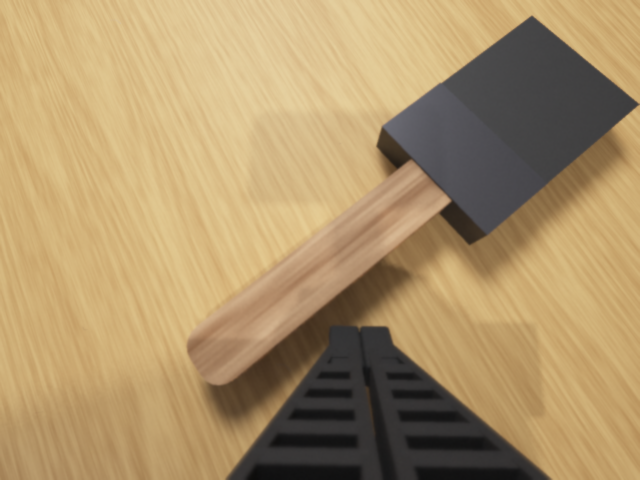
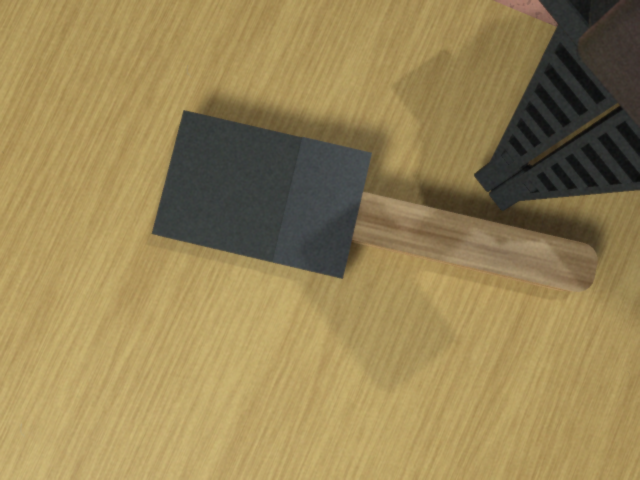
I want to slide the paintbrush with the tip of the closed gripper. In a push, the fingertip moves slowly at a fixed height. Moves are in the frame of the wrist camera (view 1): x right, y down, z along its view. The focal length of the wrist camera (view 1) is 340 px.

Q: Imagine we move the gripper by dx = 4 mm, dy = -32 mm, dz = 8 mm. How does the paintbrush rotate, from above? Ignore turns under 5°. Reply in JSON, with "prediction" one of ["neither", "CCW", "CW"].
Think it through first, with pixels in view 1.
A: The push goes from (358, 335) to (367, 228).
In view 1, it goes mostly up.
The center of mass is at (439, 176).
The push's line passes left of the center of mass.
Pushing up, left of the center of mass, turns it clockwise.
Answer: {"prediction": "CW"}

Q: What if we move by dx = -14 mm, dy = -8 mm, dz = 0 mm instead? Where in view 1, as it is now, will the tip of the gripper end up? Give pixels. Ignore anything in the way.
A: (311, 308)
